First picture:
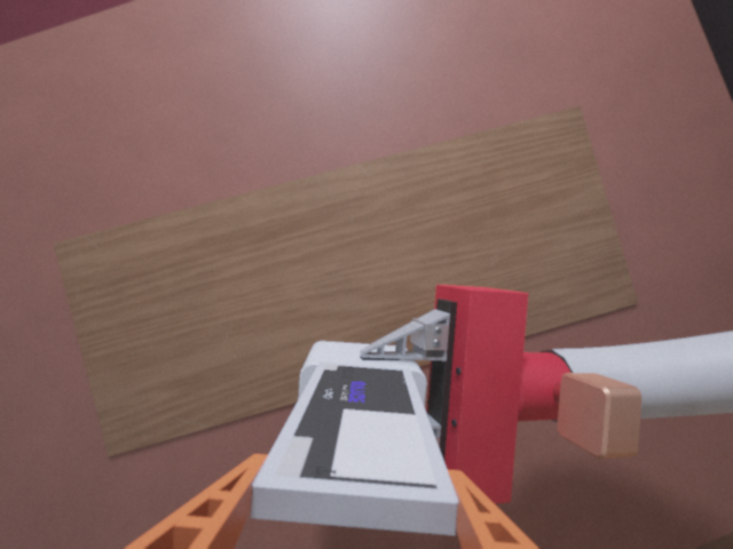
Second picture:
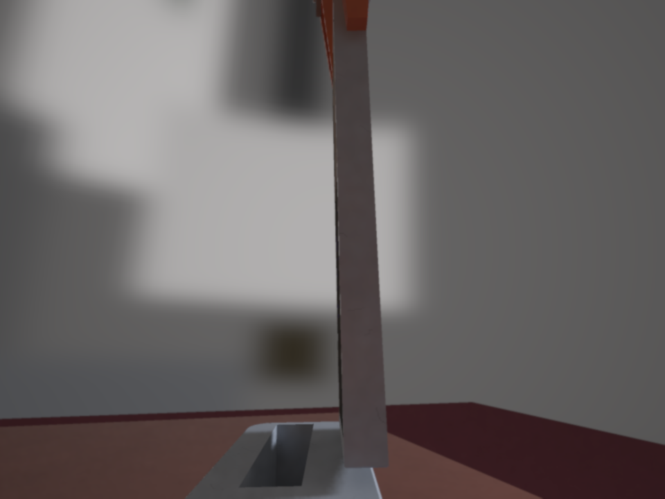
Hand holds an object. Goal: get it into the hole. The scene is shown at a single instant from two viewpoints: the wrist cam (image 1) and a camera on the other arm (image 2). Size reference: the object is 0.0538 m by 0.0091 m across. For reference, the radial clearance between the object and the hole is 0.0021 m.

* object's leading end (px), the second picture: (357, 441)
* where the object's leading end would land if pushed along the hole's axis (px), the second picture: (358, 451)
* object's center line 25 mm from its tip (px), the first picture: (363, 386)
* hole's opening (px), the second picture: (285, 447)
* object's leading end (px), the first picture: (364, 372)
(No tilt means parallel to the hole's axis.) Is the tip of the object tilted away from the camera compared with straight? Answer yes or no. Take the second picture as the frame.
no
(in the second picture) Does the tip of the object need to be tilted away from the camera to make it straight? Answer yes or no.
yes
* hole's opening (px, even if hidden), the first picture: (352, 403)
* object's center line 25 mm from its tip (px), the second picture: (354, 345)
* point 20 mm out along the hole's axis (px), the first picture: (352, 416)
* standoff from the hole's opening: 2.6 mm
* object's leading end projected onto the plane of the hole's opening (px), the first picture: (364, 371)
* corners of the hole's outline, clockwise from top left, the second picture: (276, 424), (313, 423), (301, 486), (238, 487)
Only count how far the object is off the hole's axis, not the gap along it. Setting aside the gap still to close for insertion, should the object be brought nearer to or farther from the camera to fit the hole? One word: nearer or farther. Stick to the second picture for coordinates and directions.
farther
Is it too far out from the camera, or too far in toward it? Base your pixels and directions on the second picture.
Too far in toward the camera, 6.1 mm.
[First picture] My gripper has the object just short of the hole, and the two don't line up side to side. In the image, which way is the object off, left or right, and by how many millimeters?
Right, 8.1 mm
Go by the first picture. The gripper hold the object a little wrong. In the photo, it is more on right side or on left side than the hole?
Right side
